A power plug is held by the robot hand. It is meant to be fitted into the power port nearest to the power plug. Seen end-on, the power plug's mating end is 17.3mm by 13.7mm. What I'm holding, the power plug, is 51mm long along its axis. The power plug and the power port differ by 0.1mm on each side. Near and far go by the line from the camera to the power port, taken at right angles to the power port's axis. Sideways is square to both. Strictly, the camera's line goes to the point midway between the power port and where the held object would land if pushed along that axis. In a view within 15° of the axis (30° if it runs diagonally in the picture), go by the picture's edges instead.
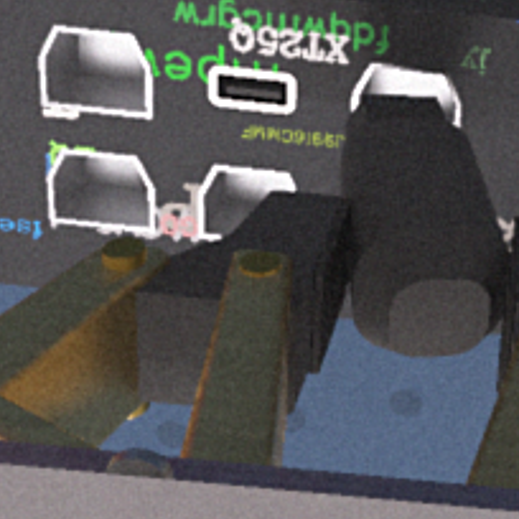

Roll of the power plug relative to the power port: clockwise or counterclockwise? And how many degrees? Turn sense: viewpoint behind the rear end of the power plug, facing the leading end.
0°

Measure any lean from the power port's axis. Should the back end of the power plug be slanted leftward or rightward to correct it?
It should be slanted leftward.

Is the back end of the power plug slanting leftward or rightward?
It slants rightward.

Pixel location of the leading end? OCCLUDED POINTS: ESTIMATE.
(397, 131)

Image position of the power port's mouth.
(406, 107)

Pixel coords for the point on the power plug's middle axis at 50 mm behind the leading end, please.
(438, 314)

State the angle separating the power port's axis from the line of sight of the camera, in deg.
25°

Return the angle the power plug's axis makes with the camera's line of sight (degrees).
28°

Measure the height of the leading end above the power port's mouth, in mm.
12 mm

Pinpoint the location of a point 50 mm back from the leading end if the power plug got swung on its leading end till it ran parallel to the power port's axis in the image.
(336, 303)

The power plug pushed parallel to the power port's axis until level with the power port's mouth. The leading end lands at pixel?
(407, 103)
